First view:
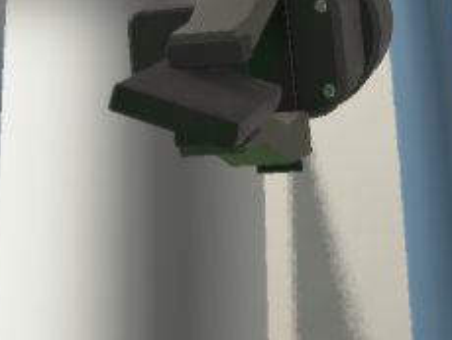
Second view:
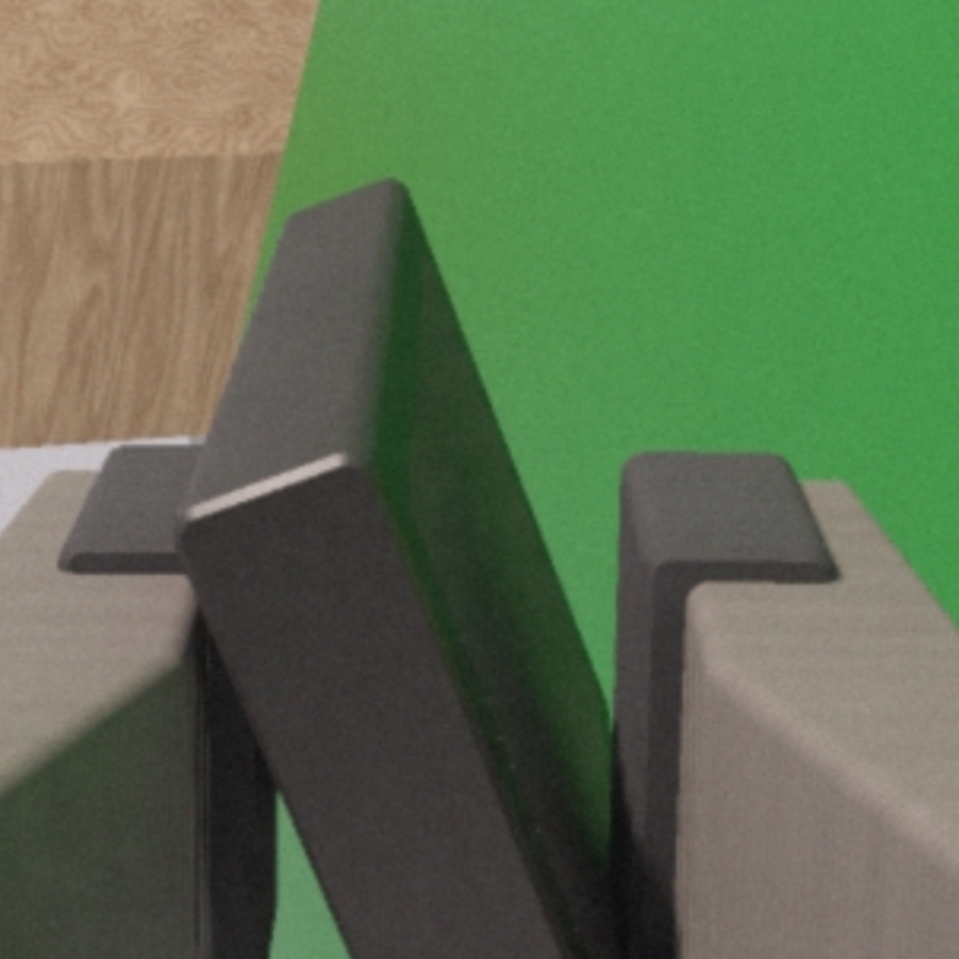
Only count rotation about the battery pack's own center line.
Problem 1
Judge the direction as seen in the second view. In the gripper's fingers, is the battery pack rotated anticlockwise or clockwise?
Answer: anticlockwise
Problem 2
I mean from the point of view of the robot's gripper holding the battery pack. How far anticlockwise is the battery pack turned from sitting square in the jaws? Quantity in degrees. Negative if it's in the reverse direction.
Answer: +22
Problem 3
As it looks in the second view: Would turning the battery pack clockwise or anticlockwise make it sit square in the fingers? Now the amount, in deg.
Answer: 22° clockwise
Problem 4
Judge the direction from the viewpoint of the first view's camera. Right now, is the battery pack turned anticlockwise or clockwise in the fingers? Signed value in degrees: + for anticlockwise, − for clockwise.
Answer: -22
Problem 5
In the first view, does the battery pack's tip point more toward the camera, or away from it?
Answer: toward
